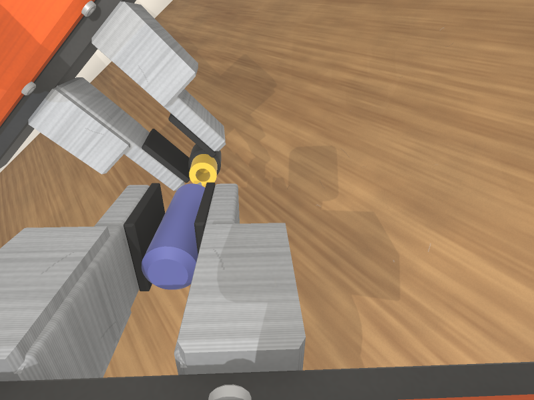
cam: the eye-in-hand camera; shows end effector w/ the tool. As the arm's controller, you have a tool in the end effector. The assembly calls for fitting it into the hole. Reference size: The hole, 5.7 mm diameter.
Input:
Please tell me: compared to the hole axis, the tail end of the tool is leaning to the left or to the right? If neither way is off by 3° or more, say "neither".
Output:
left
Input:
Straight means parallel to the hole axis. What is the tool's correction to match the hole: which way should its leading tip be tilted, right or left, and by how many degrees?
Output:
Left, 4 degrees
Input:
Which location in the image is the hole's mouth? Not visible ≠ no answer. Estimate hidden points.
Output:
[202, 175]
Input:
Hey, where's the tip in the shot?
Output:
[200, 182]
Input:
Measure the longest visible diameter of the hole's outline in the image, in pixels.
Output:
15
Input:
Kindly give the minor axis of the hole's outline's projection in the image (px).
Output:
13
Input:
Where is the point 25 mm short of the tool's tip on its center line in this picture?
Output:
[188, 217]
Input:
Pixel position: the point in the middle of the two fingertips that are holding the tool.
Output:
[187, 212]
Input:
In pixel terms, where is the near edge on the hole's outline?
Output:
[204, 168]
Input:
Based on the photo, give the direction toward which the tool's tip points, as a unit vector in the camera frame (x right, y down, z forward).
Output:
[-0.04, -0.46, 0.89]
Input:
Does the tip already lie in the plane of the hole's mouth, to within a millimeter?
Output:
no
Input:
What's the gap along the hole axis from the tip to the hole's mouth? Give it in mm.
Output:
8.1 mm
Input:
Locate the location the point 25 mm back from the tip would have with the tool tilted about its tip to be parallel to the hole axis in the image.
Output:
[194, 218]
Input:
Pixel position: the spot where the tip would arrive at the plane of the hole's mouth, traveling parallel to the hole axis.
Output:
[201, 174]
